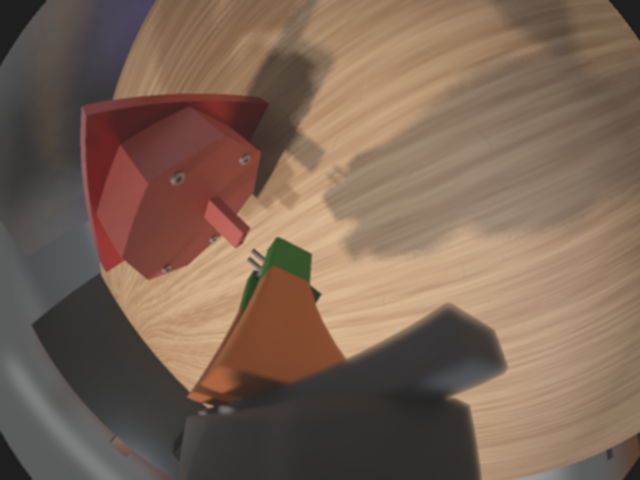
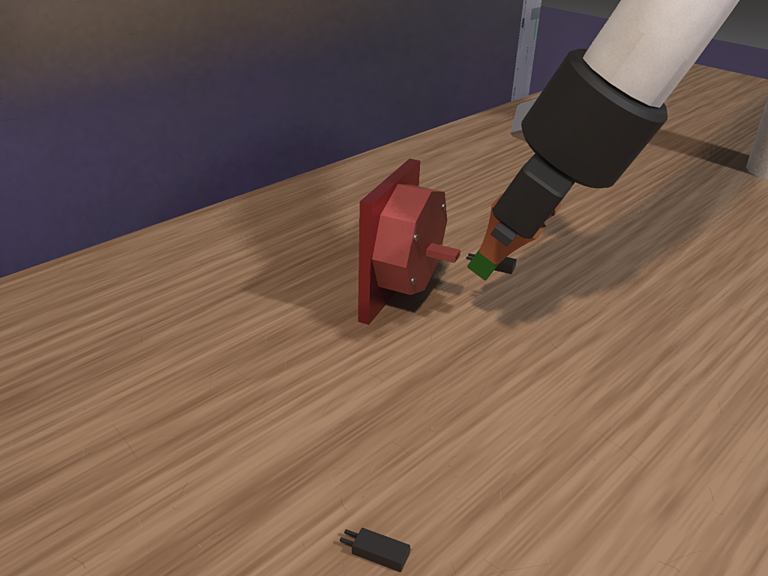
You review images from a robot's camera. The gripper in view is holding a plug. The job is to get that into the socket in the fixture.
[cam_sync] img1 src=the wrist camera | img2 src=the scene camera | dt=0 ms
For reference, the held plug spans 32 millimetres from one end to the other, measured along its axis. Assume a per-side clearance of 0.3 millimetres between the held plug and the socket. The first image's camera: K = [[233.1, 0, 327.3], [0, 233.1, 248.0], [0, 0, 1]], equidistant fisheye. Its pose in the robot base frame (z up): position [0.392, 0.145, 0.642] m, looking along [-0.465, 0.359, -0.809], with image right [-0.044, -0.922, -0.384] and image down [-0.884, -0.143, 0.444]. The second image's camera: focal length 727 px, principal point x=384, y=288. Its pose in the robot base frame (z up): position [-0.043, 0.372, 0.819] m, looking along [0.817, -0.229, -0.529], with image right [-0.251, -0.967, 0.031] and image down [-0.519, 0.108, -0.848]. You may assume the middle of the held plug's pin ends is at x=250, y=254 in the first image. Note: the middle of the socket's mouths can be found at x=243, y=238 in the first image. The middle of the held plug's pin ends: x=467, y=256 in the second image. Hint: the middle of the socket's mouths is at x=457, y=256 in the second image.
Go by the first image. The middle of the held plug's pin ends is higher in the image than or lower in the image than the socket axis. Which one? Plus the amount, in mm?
Lower, 2 mm

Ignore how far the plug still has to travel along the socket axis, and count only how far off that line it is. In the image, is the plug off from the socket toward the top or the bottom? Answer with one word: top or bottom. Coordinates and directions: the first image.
bottom

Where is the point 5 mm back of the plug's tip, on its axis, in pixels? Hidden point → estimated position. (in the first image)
x=259, y=262

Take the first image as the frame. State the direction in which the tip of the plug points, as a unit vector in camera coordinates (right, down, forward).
[-0.77, -0.63, 0.01]

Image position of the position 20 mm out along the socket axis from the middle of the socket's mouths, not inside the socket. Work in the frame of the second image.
x=486, y=263

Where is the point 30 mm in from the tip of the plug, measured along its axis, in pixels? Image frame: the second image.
x=511, y=266

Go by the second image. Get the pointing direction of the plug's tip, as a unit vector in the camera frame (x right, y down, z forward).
[-0.93, -0.23, 0.29]

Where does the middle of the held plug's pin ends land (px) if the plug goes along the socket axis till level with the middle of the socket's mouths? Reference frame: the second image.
x=457, y=253

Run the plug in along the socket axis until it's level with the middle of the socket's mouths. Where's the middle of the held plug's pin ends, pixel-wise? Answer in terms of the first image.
x=238, y=243
